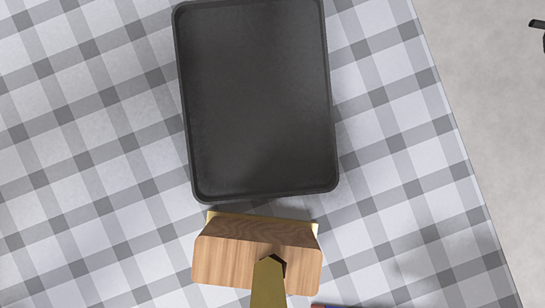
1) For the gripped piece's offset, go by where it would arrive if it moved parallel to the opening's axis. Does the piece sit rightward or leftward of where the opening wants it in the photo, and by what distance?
Leftward, 3.1 mm
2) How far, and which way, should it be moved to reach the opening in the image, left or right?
3.1 mm right
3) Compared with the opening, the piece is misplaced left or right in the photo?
Left
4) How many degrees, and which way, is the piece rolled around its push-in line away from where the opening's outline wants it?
6° counterclockwise.
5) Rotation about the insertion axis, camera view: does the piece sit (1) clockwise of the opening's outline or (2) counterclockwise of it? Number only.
2
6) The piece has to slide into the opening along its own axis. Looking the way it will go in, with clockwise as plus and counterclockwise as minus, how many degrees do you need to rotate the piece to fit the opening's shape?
+6°
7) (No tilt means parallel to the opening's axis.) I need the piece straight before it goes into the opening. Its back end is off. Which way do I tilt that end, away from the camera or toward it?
Away from the camera.
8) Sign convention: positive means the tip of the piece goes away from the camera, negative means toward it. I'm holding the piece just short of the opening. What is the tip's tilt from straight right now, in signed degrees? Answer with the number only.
2
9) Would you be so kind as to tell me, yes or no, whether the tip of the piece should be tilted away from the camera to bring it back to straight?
No
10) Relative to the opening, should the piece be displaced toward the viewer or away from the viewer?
Toward the viewer
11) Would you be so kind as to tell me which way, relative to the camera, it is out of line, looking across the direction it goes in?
Away from the camera
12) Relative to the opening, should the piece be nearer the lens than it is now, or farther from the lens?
Nearer
